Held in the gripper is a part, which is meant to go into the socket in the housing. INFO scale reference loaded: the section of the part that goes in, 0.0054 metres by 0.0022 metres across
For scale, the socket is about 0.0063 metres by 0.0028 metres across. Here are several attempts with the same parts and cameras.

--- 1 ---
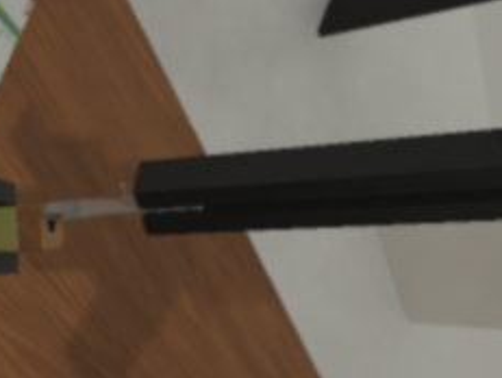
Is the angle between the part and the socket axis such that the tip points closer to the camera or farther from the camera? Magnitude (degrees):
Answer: 0 degrees
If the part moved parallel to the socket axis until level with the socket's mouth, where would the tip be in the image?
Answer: (43, 212)

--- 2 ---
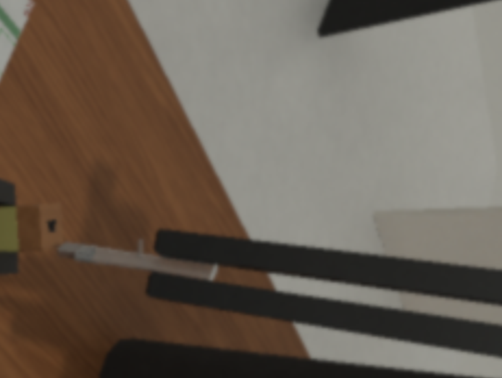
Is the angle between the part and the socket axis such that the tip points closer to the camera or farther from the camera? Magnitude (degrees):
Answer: Farther, 2 degrees
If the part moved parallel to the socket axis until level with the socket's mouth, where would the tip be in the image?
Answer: (48, 250)

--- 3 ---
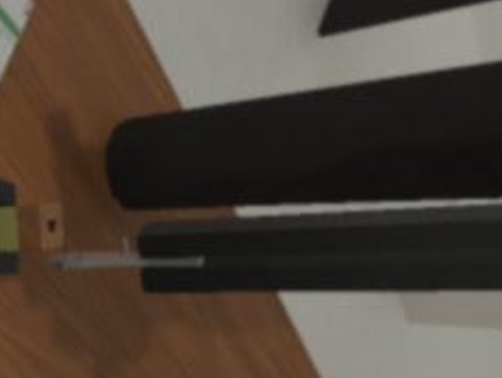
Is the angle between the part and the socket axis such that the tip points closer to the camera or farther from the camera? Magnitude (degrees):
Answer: Farther, 2 degrees
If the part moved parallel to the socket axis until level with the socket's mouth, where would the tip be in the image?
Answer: (48, 262)

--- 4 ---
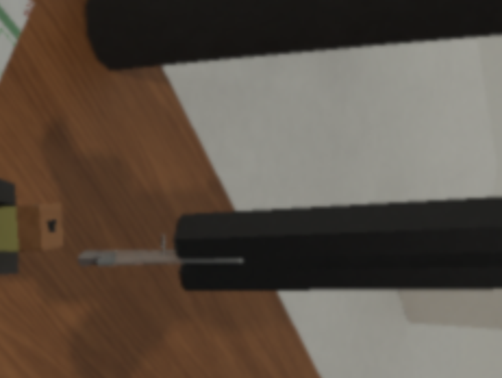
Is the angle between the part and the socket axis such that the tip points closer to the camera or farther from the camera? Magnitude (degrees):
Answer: 0 degrees
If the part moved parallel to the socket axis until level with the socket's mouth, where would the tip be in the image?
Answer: (48, 260)

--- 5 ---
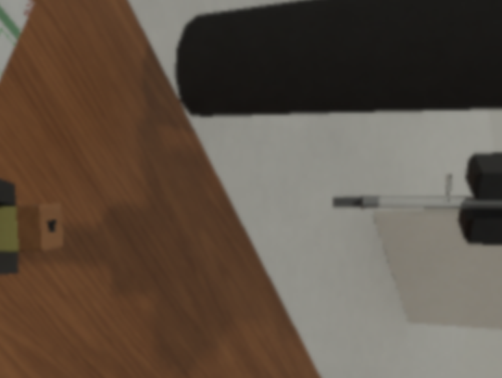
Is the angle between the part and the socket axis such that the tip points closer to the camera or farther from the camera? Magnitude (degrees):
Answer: Closer, 1 degree
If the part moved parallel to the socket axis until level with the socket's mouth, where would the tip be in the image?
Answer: (50, 218)

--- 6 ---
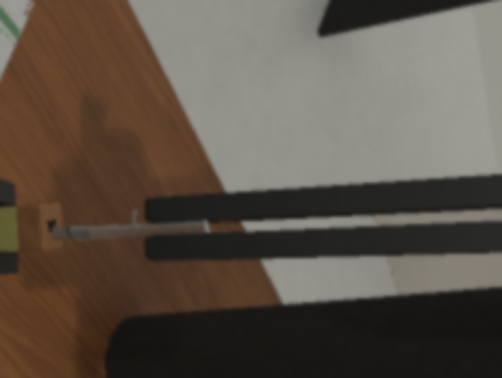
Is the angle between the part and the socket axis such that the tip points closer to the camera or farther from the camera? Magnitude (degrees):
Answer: 0 degrees
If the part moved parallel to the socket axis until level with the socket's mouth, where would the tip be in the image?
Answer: (52, 234)

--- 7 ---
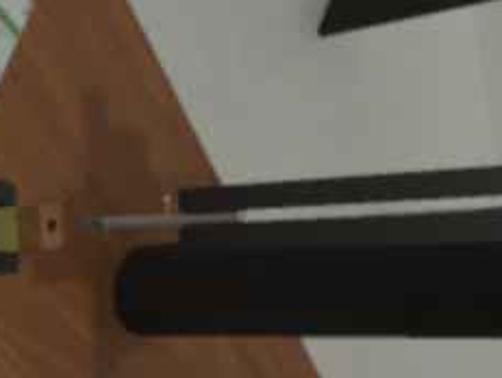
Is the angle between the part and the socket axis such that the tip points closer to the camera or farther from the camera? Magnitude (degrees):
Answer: 0 degrees
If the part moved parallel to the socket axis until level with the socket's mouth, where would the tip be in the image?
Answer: (51, 226)

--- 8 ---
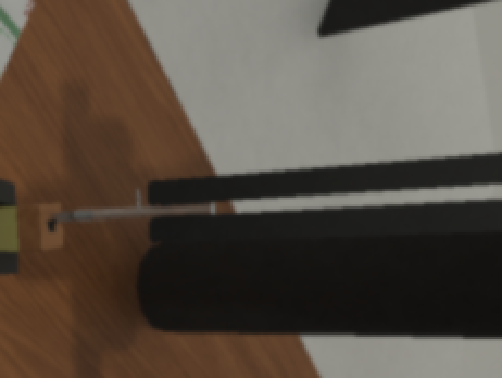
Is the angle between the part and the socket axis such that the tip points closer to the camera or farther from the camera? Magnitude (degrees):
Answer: Closer, 1 degree
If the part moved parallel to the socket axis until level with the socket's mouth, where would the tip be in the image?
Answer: (49, 217)
